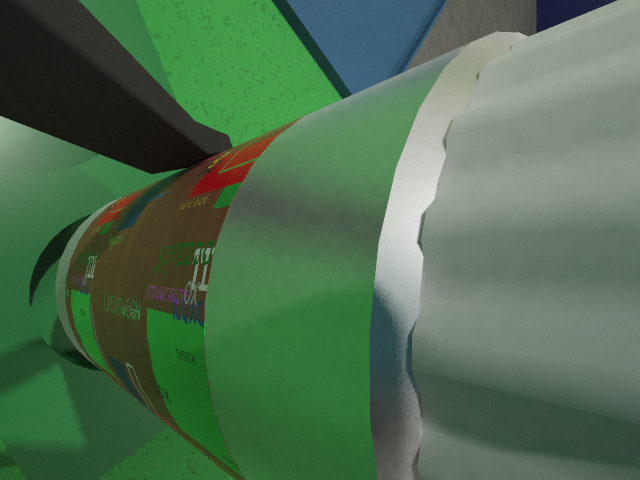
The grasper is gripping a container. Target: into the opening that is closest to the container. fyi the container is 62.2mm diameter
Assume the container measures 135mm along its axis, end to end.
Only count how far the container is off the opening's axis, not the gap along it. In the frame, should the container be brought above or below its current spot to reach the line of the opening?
Below
